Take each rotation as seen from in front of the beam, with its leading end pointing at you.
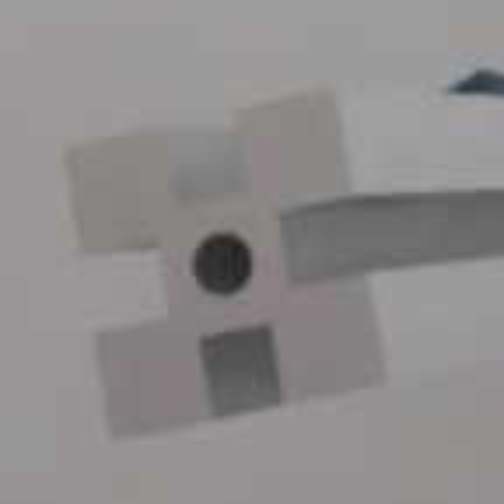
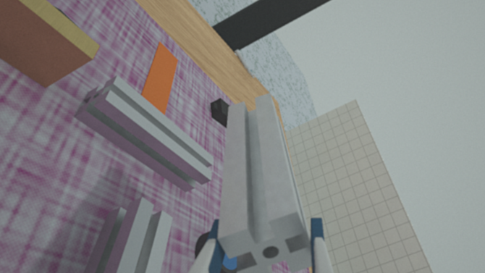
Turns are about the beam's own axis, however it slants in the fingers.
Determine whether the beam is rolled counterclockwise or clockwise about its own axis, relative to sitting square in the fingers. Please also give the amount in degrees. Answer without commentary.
15° clockwise
